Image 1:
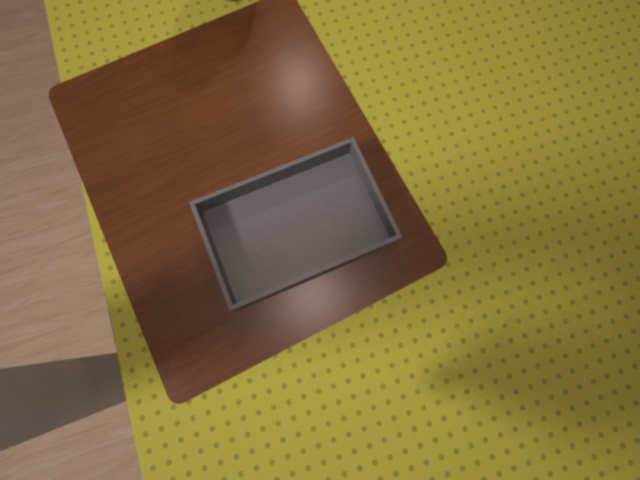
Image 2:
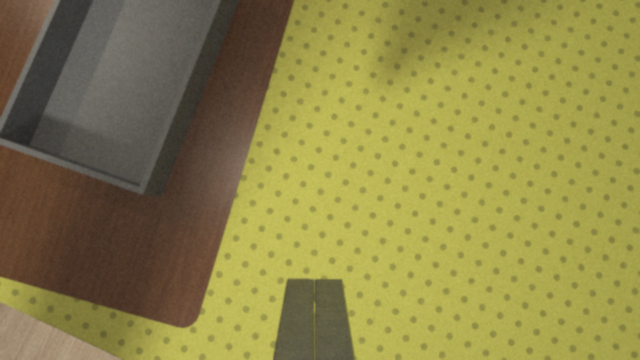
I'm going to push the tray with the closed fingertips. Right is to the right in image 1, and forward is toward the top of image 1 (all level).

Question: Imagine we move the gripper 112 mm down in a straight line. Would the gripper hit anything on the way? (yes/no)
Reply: no
